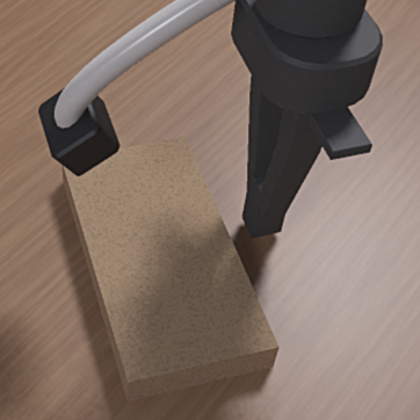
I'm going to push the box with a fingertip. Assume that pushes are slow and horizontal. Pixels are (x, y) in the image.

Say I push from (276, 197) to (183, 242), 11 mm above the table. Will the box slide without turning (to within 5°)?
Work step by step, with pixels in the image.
In the image, it goes mostly left.
The center of mass is at (159, 255).
The push's line passes through the center of mass.
Pushing left, through the center of mass, slides it with almost no turn.
Answer: Yes.
